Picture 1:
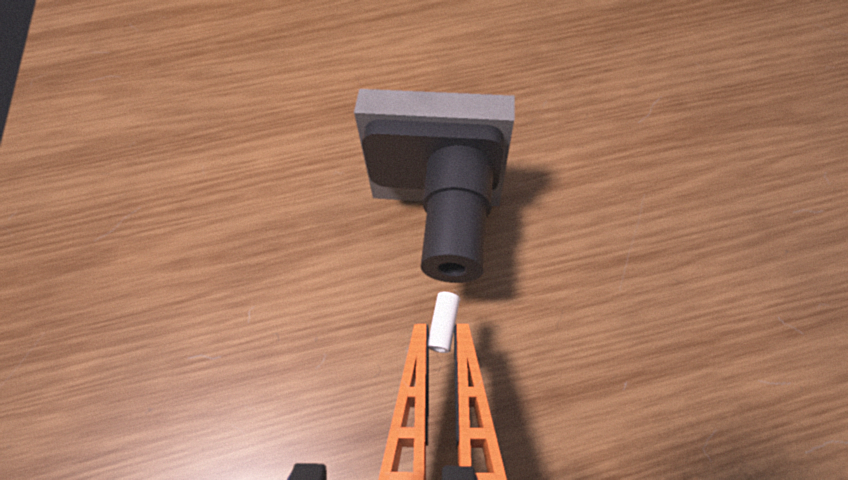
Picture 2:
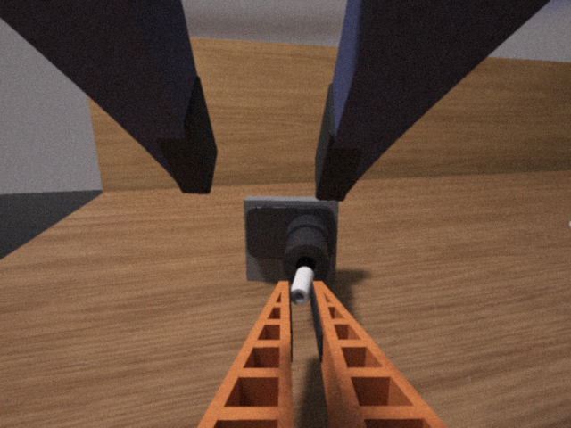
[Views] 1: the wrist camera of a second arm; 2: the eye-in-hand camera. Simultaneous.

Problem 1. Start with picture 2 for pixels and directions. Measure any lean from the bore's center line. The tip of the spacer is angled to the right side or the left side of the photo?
It is angled to the right side.
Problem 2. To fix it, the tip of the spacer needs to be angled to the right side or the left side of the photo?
It needs to be angled to the left side.
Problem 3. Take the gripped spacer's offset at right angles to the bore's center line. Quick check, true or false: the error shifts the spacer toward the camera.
True
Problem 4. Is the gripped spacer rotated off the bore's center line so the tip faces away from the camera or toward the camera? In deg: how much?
2 degrees toward
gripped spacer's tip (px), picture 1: [448, 296]
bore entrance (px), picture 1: [451, 269]
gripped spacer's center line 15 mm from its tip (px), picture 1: [441, 335]
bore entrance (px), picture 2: [306, 266]
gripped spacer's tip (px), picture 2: [305, 274]
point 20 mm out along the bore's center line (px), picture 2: [305, 284]
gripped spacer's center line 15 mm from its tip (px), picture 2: [300, 290]
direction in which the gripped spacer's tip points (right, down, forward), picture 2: [0.19, -0.29, 0.94]
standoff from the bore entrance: 11.8 mm
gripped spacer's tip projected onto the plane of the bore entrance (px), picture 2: [305, 264]
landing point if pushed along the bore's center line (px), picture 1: [451, 268]
